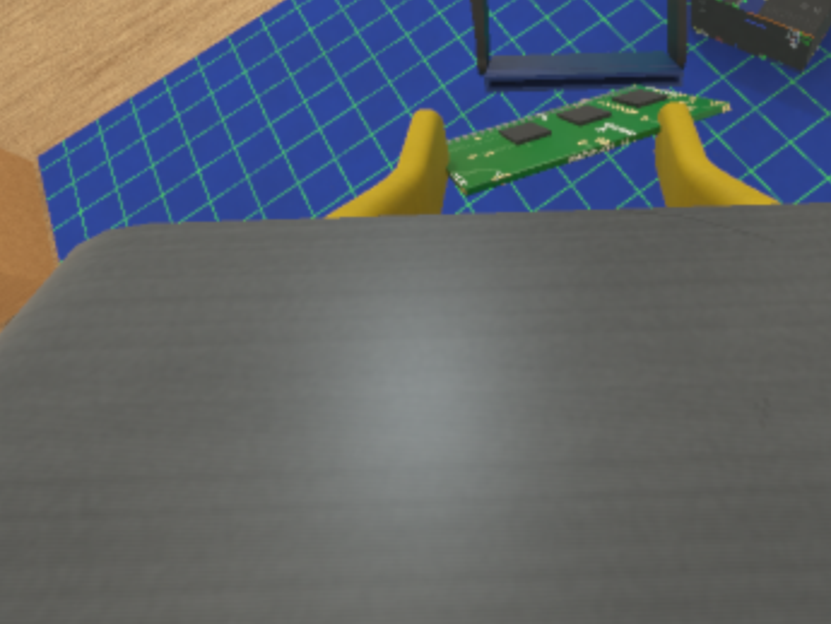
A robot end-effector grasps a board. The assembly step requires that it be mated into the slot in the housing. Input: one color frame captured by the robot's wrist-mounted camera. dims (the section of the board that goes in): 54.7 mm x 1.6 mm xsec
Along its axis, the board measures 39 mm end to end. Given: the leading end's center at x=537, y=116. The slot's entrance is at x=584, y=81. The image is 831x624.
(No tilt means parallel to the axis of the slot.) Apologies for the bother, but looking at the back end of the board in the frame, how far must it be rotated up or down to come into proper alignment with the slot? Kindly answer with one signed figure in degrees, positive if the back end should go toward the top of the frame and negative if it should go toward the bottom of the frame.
-8°
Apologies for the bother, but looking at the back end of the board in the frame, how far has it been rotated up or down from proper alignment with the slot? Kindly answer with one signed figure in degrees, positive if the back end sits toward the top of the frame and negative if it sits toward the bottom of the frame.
+8°
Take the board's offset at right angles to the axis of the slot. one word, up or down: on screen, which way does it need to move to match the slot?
up
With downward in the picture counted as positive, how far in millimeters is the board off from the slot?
+1.1 mm
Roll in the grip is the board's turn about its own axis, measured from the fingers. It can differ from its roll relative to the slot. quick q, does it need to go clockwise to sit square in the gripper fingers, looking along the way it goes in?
yes
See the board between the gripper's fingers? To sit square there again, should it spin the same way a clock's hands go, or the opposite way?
It should spin the same way as a clock's hands, by 11°.
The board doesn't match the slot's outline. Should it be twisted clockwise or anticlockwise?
clockwise
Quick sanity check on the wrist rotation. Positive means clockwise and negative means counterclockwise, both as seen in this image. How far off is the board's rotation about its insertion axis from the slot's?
-10°
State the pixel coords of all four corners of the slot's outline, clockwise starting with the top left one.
x=489, y=81, x=678, y=75, x=677, y=82, x=490, y=88
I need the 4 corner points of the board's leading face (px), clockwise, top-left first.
x=430, y=145, x=632, y=85, x=633, y=91, x=432, y=151
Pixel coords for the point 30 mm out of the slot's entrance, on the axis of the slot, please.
x=592, y=111
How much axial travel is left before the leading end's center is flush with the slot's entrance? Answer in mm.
Unclear from nearly end-on: probably 23 to 41 mm. A look from the side would settle it.
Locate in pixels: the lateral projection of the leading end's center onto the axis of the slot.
x=592, y=111
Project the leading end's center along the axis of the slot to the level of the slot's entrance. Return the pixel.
x=538, y=86
